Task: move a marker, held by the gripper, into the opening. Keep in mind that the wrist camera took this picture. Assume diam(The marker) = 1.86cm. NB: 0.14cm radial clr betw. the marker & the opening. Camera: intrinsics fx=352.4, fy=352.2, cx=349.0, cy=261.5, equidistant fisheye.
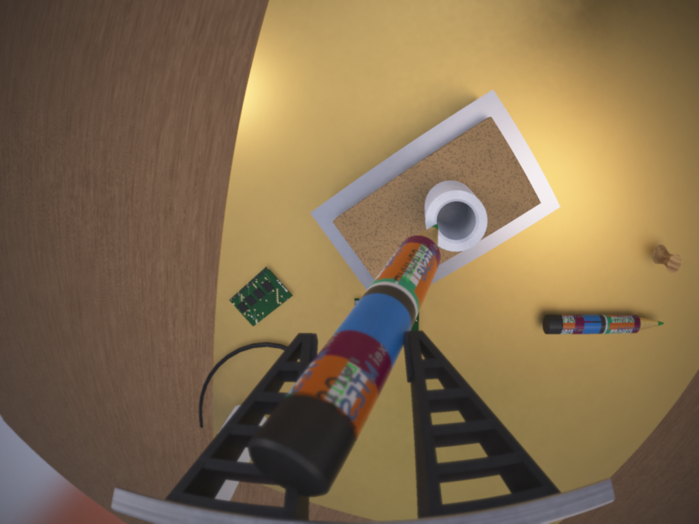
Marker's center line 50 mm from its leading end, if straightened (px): [441, 257]
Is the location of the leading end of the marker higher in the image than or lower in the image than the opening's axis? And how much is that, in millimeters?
Lower, 3 mm
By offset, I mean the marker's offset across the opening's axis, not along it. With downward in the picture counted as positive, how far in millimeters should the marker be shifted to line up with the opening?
-3 mm
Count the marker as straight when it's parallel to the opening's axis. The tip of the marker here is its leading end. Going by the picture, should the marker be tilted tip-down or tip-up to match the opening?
tip-down
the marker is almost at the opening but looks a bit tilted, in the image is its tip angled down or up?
its tip is angled up.
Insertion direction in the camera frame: [0.19, -0.35, 0.92]
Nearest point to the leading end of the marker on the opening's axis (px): [456, 221]
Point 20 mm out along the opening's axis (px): [460, 231]
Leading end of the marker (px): [436, 225]
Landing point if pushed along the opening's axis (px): [436, 225]
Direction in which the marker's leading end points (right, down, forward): [0.39, -0.41, 0.82]
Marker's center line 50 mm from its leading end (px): [414, 264]
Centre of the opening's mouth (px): [456, 221]
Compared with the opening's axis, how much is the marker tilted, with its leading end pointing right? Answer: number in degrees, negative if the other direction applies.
12.0
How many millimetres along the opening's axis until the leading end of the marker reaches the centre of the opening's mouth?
Hard to tell from nearly end-on: about 0 to 12 mm. A side view would help.
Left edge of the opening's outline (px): [436, 220]
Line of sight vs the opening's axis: 14.8°
